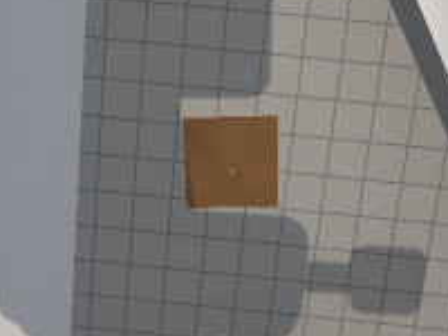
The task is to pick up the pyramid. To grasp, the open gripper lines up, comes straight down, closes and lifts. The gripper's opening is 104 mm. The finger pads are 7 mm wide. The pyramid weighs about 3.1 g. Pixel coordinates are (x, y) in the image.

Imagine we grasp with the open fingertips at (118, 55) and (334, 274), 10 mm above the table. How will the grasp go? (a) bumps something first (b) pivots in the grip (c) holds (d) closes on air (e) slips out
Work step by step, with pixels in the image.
Way in: clear.
The fingers overlap it by 4 mm from their tips.
They meet a corner or a slope.
That's too steep for friction to hold.
Answer: e
